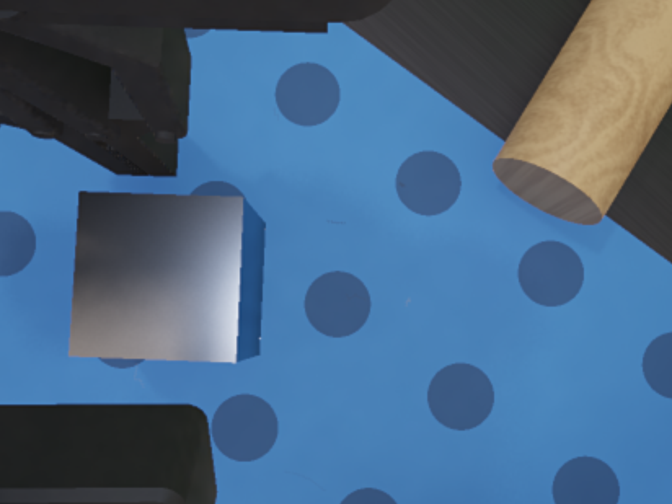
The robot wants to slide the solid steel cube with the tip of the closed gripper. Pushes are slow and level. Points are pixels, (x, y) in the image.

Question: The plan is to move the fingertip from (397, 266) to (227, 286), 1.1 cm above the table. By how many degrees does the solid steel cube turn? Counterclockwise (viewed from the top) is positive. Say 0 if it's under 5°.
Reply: 0
